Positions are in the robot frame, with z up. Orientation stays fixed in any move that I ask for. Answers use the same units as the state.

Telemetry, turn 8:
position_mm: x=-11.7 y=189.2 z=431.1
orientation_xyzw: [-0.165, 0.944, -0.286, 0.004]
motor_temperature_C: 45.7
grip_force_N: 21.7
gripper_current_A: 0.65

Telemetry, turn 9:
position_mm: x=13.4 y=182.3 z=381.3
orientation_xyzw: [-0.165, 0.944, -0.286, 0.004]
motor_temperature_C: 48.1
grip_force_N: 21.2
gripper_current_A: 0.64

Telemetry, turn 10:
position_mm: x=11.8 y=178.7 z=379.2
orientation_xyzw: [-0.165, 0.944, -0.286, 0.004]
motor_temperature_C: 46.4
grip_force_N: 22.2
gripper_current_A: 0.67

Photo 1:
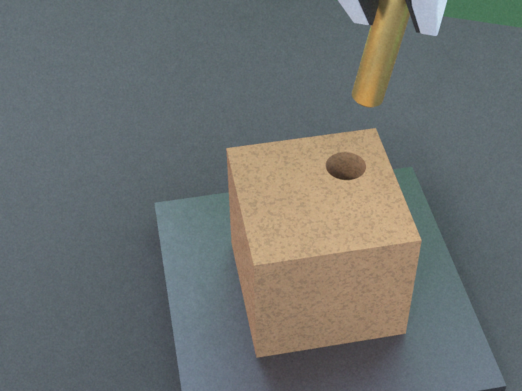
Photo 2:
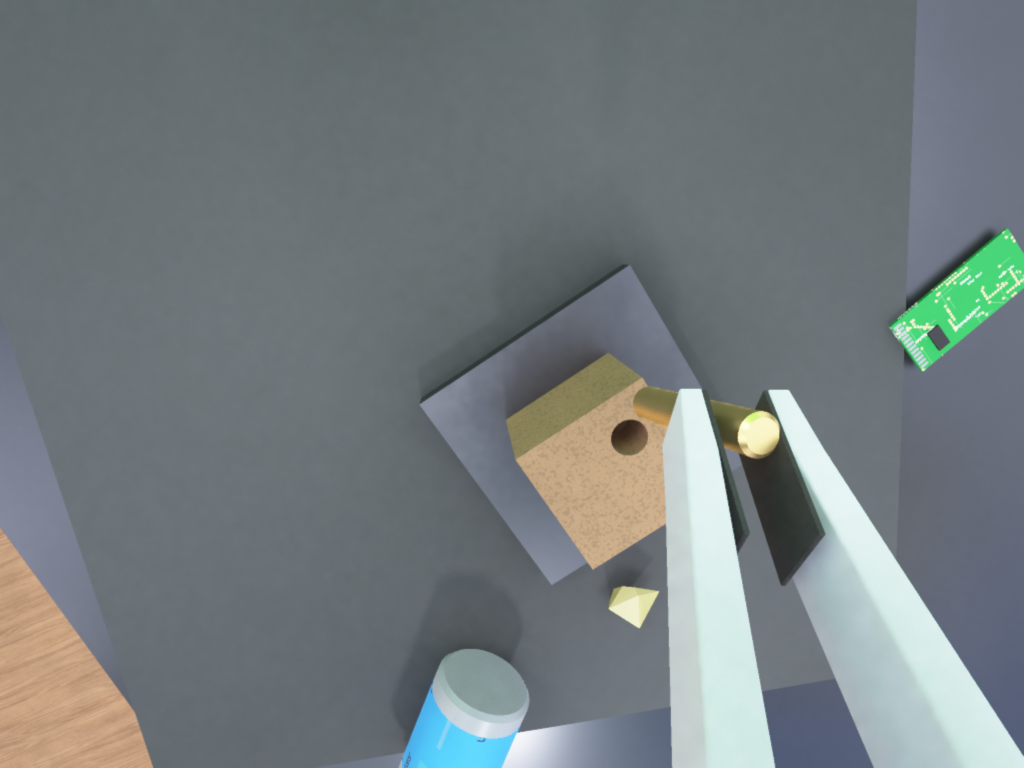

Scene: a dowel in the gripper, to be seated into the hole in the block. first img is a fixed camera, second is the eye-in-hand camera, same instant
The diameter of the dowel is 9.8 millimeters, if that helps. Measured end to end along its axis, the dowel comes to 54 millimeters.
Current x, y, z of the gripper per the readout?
x=11.8 y=178.7 z=379.2
